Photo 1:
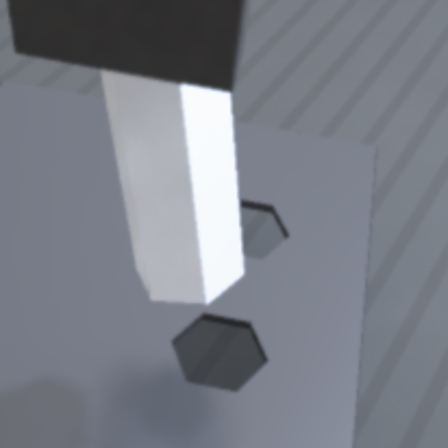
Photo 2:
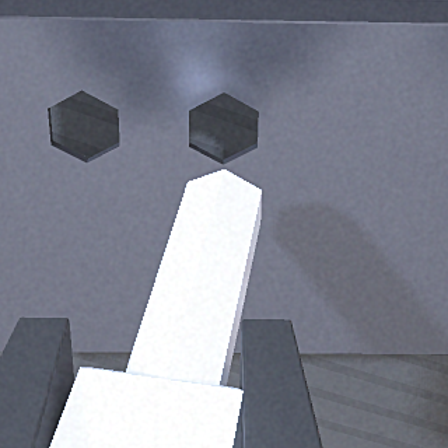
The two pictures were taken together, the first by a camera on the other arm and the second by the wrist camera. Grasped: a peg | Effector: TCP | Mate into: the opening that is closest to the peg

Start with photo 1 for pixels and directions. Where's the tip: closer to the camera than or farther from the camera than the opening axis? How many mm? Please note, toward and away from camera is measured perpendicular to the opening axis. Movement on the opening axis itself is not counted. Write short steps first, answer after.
Photo 1: tip at (189, 271), opening at (219, 350)
Photo 2: tip at (224, 202), opening at (223, 129)
Let g be the gap along the axis, d the offset away from photo 1's camera, and s the offset to the right in photo 1
s ≈ -6.3 mm
In photo 1 it looks 10.9 mm out along the axis: 0.56 g + 0.83 d + 0.03 s = 10.9
In photo 2 it looks 0.2 mm across the axis (right is positive): -1.0 d - 0.08 s = 0.2
Solving: g = 19.4 mm, d = 0.3 mm
=> 0.3 mm farther
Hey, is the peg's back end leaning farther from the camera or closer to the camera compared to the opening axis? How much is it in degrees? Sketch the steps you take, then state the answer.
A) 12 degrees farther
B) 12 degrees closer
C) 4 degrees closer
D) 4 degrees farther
If it were straight, the peg would be seen about 40° from end-on
It's seen about 52° from end-on
Its back end leans 52 - 40 = 12° farther from the camera, so its tip points closer to the camera
=> A
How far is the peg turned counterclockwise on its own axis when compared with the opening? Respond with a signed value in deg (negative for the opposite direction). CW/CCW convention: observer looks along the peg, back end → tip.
0
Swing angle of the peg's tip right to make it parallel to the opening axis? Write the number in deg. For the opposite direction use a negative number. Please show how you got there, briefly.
Tip at (189, 271)
20 mm back along its center line: (173, 153)
If it were straight, that would be at (198, 172)
The difference has a component of 27.8 px left
At about 7.67 px/mm, that's 27.8 / 7.67 = 3.6 mm
Its back end leans asin(3.6 / 20) = 10° that way, so its tip points right
=> -10
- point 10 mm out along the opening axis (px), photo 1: (225, 315)
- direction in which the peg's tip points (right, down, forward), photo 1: [0.11, 0.78, 0.61]
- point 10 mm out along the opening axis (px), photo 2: (223, 150)
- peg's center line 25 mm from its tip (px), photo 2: (198, 299)
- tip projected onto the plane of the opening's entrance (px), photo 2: (224, 156)
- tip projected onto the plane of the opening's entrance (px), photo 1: (182, 344)
